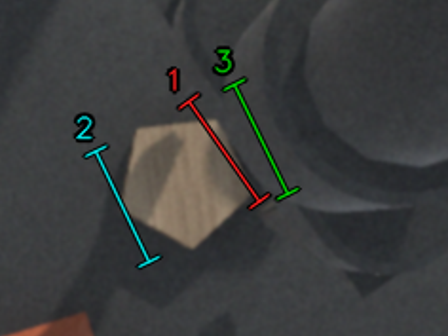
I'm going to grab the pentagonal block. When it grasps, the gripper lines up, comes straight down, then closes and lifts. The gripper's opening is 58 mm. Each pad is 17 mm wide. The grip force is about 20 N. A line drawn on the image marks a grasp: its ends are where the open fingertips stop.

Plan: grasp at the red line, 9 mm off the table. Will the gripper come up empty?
No
